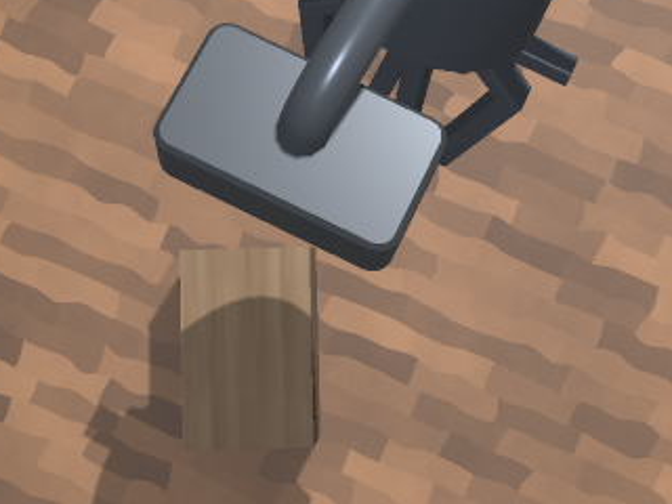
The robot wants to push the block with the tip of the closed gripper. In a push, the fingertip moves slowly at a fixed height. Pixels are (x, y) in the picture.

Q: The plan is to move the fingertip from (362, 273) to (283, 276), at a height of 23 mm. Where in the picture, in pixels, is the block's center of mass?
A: (252, 345)

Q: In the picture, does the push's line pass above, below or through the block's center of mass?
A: Above it

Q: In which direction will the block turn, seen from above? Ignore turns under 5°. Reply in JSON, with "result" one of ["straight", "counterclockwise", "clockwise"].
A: {"result": "counterclockwise"}
